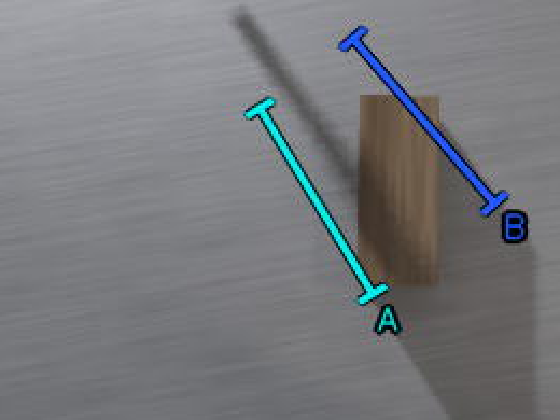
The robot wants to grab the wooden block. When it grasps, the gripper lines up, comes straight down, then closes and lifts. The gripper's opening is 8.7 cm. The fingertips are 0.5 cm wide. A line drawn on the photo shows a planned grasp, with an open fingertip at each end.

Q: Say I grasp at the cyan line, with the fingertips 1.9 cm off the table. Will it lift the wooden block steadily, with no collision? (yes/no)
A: no
